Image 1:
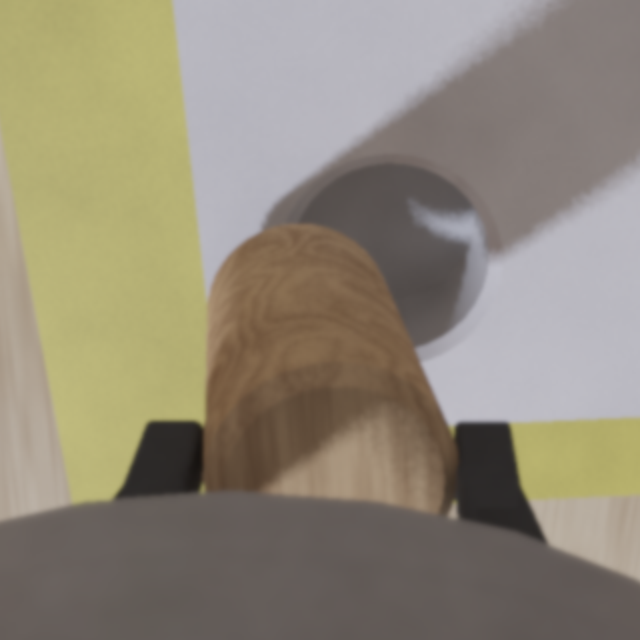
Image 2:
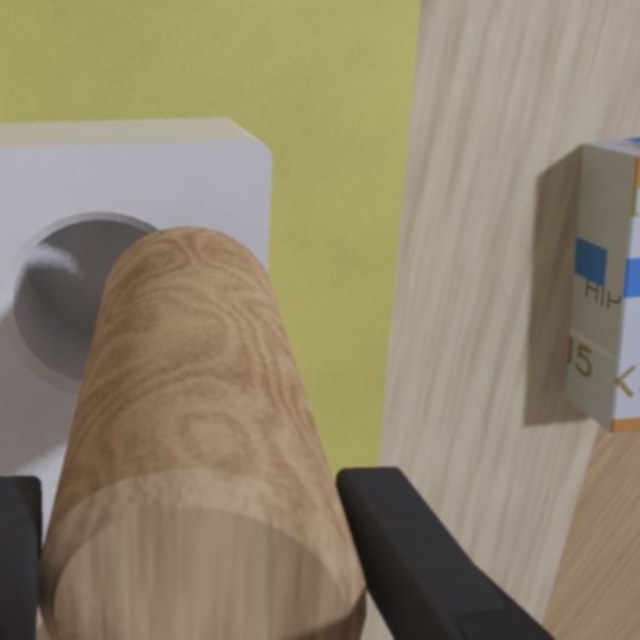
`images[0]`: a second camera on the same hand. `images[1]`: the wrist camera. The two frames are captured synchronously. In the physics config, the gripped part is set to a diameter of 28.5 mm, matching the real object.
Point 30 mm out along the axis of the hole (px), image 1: (400, 340)
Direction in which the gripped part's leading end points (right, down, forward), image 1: [-0.17, -0.41, 0.89]
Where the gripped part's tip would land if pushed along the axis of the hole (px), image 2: (182, 285)
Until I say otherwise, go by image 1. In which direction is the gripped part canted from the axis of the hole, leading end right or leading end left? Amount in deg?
5.5° left
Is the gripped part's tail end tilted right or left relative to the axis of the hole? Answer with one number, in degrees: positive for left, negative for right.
-5.5
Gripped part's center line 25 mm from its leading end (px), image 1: (310, 366)
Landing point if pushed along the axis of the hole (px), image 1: (299, 292)
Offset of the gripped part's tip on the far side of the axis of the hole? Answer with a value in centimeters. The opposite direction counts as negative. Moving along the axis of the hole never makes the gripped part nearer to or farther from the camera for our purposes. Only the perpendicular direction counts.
+0.45
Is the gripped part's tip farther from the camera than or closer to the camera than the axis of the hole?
Farther
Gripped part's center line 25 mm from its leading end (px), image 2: (189, 381)
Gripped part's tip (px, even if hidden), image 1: (298, 308)
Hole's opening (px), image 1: (391, 265)
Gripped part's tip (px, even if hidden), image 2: (187, 300)
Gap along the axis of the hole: 0.70 cm
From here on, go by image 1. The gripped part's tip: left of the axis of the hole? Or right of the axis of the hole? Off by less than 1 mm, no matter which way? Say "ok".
Left
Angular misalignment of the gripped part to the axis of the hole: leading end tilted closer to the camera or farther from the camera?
Farther
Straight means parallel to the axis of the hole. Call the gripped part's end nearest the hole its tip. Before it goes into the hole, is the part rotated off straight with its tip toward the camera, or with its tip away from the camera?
It's rotated with its tip away from the camera.
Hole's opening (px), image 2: (100, 308)
